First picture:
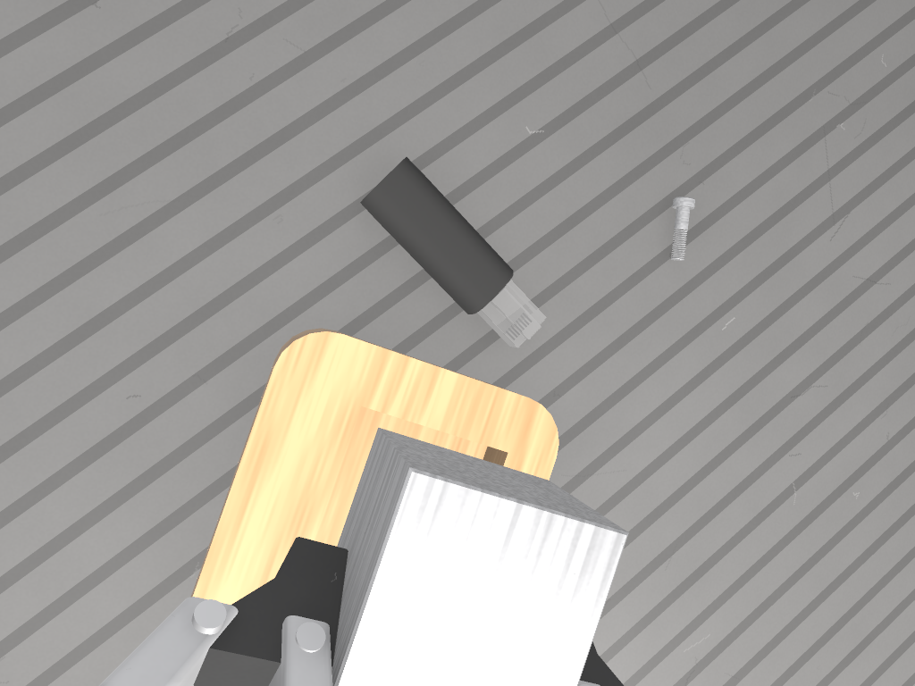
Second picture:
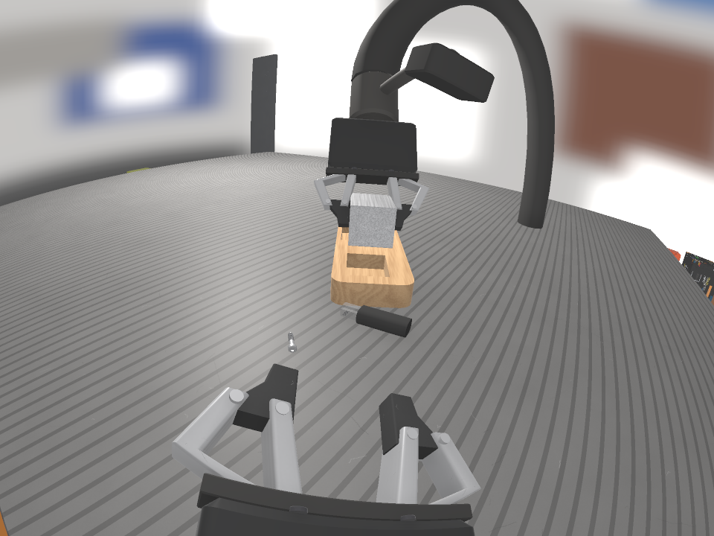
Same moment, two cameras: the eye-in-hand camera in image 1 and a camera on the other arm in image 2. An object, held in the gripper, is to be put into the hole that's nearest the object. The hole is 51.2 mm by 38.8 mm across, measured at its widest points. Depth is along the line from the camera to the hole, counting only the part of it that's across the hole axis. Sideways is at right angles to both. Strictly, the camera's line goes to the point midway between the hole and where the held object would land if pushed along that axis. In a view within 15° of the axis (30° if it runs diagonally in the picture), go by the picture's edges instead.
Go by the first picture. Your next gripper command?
It's lined up and straight, so slide it straight in.
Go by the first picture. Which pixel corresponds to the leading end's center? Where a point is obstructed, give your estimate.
(425, 572)
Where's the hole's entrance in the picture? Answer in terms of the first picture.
(402, 530)
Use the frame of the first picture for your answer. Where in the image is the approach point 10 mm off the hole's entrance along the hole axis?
(409, 544)
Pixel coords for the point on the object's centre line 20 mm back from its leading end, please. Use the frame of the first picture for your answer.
(448, 615)
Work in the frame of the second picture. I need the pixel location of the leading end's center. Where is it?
(369, 237)
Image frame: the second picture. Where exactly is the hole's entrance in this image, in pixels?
(367, 264)
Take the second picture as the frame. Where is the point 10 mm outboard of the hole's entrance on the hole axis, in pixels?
(367, 254)
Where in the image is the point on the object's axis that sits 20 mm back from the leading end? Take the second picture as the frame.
(370, 216)
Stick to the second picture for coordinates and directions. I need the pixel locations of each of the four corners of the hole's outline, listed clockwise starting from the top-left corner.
(347, 253), (385, 255), (389, 277), (346, 274)
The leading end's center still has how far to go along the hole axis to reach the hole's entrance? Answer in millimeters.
27.1 mm
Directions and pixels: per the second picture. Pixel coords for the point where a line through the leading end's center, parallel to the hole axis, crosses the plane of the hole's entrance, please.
(367, 264)
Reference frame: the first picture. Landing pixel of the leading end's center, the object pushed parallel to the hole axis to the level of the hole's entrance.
(402, 529)
